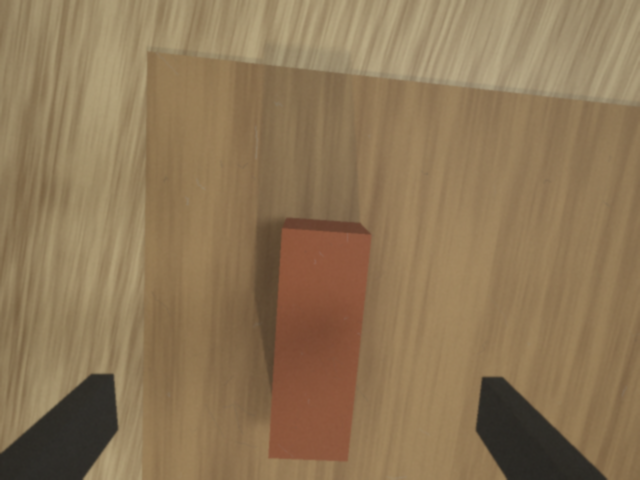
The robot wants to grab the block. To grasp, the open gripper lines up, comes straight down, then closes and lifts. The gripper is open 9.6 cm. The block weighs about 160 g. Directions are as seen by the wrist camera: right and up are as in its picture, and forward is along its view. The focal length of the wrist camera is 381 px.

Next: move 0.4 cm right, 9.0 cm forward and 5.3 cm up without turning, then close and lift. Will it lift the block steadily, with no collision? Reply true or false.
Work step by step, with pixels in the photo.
Open fingertips: [220, 219] and [411, 223]
Their height above the table: 1.6 cm
Way in: clear.
The fingers overlap it by 2.1 cm from their tips.
Width at the pads: 3.9 cm
Once gripped, the pads press on it head-on.
Weight: about 160 g
Center of mass: [316, 335], 5.7 cm horizontally from the middle of where it's gripped
The pads can hold that.
Answer: true

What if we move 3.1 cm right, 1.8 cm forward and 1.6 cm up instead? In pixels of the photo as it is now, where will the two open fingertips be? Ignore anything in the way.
[247, 326] and [552, 330]

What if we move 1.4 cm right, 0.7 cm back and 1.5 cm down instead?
[159, 476] and [547, 475]
